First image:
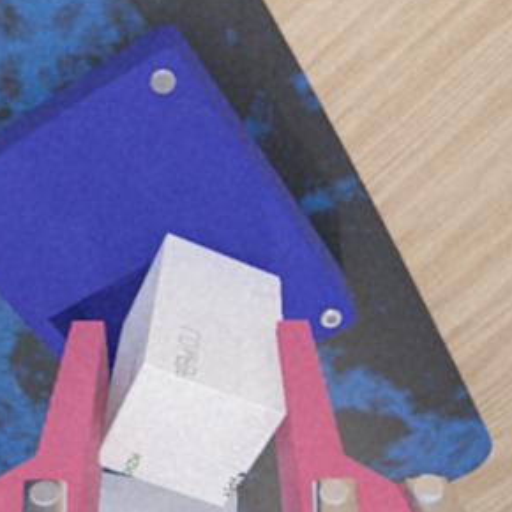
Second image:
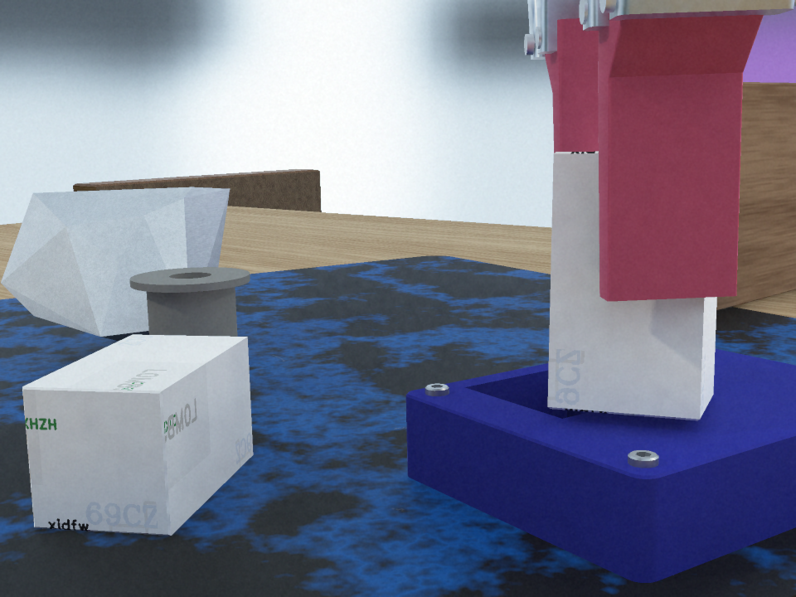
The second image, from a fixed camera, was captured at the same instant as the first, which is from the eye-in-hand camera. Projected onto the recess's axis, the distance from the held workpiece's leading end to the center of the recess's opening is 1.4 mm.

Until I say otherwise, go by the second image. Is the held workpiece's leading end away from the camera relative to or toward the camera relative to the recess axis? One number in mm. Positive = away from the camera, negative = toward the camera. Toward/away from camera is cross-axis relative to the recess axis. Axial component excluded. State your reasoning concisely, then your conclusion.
The second image: leading end at [633, 402], recess at [565, 390]
The first image: leading end at [199, 301], recess at [133, 333]
Let g be the gap along the axis, d the offset away from the second image's camera, and s the offset to the right in the second image
s ≈ 13.3 mm
In the second image it looks -2.1 mm out along the axis: 0.97 g + 0.26 d - 0.01 s = -2.1
In the first image it looks 14.7 mm across the axis (right is positive): -0.99 d + 0.14 s = 14.7
Solving: g = 1.4 mm, d = -13.0 mm
So: -13.0
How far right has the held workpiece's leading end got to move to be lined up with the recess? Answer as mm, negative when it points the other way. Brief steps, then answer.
Leading end at [633, 402], recess at [565, 390]
Gap along the axis ≈ 1.4 mm
Pushed straight in, it lands at [633, 409]
Its miss has a component of 68.4 px right
Scale that way ≈ 5.13 px/mm
Offset = 68.4 / 5.13 = 13.3 mm
So: -13.3
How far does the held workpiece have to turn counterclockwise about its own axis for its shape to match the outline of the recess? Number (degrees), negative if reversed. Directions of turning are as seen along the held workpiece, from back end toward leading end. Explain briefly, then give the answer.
Across its leading end, its midline runs from [563, 397] to [707, 407]
Matched to the recess, that would run from [583, 391] to [689, 414]
So it's rolled about 34° counterclockwise
So: -34
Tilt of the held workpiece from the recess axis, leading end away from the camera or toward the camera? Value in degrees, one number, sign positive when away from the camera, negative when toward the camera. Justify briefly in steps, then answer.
Leading end at [633, 402]
10 mm back along its center line: [635, 350]
If it were straight, that would be at [634, 351]
The difference has a component of 1.1 px away from the camera
At about 1.17 px/mm, that's 1.1 / 1.17 = 0.9 mm
Its back end leans asin(0.9 / 10) = 5° that way, so its leading end points toward the camera
So: -5
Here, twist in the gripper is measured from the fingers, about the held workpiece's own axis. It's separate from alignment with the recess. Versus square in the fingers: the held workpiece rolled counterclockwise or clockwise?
Clockwise
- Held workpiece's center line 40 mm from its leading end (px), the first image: [188, 417]
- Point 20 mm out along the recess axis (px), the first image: [130, 389]
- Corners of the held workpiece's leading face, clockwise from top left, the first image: [167, 232], [279, 277], [229, 363], [124, 323]
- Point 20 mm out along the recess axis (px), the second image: [565, 294]
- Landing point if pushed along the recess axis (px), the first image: [199, 297]
